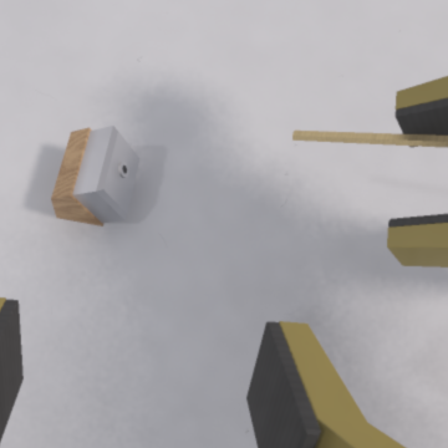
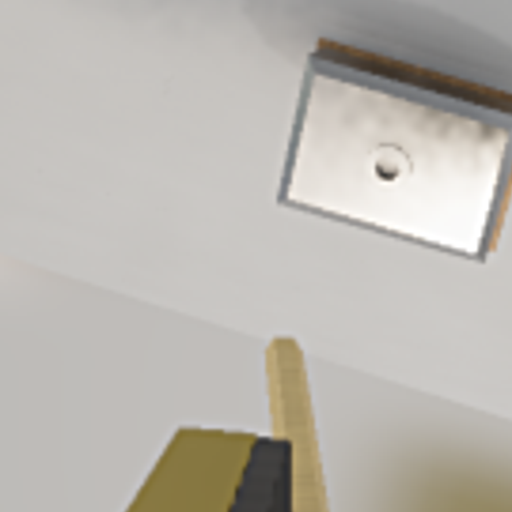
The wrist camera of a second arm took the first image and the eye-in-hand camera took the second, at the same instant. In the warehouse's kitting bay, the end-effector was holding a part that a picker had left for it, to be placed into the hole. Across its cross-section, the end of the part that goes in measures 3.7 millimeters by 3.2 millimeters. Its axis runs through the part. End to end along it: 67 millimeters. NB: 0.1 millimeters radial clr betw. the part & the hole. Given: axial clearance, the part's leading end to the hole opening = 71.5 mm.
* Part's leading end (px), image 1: (294, 135)
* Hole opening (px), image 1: (124, 169)
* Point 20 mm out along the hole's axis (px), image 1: (166, 161)
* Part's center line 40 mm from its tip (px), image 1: (425, 140)
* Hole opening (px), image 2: (386, 169)
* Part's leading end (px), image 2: (283, 351)
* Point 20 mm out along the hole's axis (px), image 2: (364, 199)
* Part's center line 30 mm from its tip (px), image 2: (303, 502)
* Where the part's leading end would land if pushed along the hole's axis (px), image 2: (390, 192)
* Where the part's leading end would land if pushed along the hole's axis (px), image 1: (120, 167)
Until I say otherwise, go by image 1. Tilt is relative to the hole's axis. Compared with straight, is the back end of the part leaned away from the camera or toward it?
Toward the camera
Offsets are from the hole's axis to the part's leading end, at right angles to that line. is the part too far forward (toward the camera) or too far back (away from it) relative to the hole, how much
too far forward, 3 mm
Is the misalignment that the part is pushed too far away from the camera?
No
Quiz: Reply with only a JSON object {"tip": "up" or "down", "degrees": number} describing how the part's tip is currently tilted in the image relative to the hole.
{"tip": "up", "degrees": 12}
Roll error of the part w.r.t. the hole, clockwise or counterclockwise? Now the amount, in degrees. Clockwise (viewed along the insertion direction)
Unclear from this view: somewhere between 11° clockwise and 24° counterclockwise. A closer look or another angle would help.
